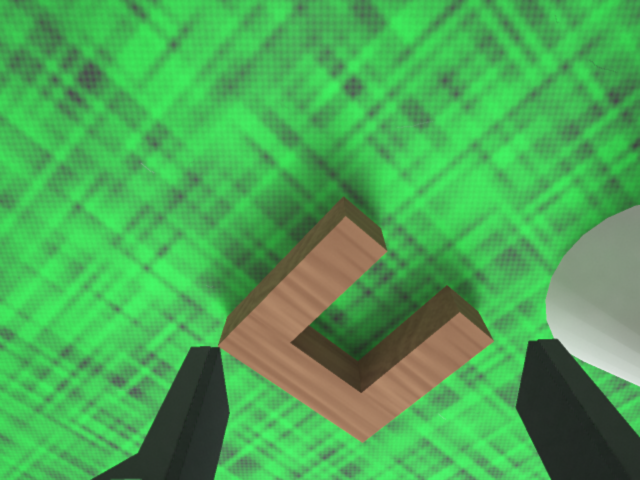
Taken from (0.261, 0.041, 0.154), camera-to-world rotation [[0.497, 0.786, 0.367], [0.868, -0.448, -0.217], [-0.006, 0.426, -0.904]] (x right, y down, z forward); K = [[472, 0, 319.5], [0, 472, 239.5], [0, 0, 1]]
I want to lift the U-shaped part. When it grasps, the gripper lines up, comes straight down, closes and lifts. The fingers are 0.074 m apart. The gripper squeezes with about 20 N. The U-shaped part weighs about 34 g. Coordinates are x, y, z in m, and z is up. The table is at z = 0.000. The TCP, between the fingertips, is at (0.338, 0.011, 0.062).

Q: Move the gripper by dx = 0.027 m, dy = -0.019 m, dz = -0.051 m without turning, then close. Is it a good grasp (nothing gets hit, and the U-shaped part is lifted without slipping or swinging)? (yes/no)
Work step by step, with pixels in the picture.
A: Open fingertips: (249, 353) and (444, 349)
Their height above the table: 0.011 m
Way in: a finger hits the U-shaped part at (457, 339).
Answer: no

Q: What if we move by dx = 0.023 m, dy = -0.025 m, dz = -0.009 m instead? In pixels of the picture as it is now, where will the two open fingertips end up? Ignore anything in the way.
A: (204, 442) and (453, 438)

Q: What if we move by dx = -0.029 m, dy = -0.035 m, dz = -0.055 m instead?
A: (124, 253) and (335, 248)

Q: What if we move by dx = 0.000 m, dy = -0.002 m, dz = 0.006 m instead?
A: (214, 400) and (522, 394)
